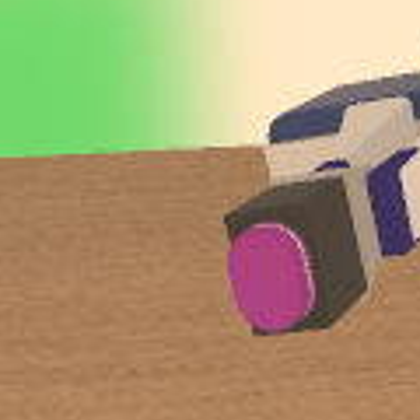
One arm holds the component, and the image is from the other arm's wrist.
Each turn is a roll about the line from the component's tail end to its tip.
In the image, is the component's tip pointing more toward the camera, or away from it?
toward

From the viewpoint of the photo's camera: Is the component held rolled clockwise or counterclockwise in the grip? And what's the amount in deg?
0°
